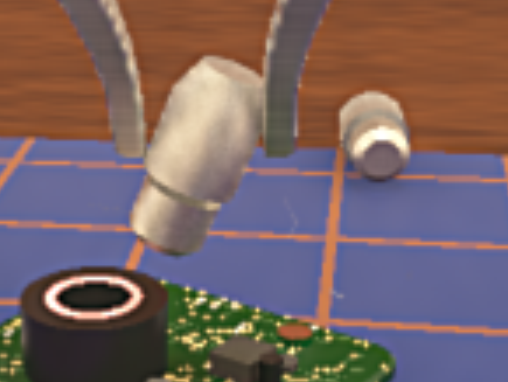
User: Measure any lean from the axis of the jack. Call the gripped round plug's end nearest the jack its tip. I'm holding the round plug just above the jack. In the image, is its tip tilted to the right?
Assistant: No
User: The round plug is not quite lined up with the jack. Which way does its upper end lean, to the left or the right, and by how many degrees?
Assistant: To the right, 21.7°
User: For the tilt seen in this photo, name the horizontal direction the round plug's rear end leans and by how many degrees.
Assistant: Right, 21.7°
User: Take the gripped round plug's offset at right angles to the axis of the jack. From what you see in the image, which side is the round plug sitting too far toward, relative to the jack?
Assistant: The right
